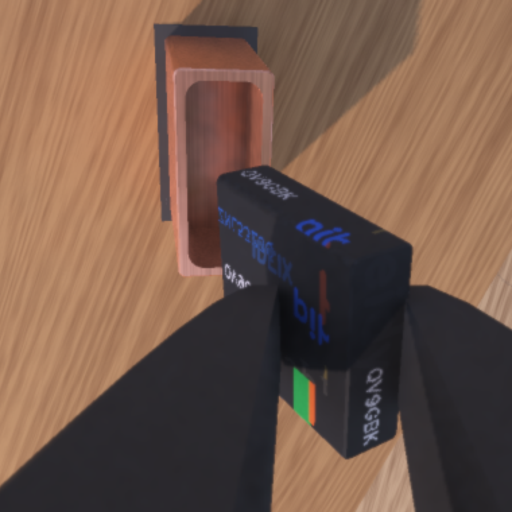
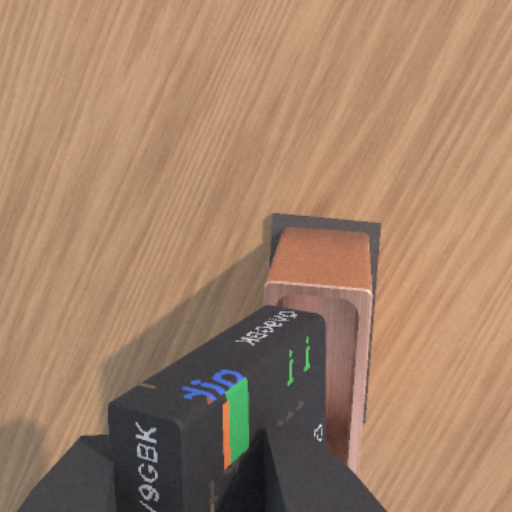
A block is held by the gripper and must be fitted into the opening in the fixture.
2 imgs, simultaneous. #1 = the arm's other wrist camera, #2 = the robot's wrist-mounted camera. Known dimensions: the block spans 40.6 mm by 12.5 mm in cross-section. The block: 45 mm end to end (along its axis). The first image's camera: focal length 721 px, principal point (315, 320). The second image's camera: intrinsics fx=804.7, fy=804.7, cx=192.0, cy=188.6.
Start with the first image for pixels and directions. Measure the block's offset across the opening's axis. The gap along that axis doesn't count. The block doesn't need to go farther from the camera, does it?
No, it doesn't.
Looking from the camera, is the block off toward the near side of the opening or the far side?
Far side
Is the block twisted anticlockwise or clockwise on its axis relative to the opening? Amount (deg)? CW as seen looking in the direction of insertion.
anticlockwise, 4 degrees
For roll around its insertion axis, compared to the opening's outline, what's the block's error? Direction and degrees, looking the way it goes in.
Counterclockwise 4°
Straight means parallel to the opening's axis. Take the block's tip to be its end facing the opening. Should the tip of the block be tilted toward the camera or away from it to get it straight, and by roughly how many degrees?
Away from the camera, 7°
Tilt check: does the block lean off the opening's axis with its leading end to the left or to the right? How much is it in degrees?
left, 21 degrees
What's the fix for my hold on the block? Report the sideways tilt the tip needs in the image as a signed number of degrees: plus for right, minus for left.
21°
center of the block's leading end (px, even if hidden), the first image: (247, 260)
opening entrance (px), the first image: (224, 180)
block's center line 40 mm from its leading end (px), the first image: (361, 347)
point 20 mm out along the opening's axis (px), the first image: (234, 211)
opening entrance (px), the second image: (310, 397)
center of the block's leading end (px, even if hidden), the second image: (294, 416)
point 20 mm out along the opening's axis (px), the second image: (305, 446)
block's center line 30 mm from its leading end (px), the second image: (206, 497)
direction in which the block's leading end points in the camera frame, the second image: [0.54, -0.17, 0.82]
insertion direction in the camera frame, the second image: [0.19, -0.21, 0.96]
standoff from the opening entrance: 26 mm
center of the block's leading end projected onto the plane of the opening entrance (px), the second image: (303, 357)
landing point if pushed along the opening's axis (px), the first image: (232, 215)
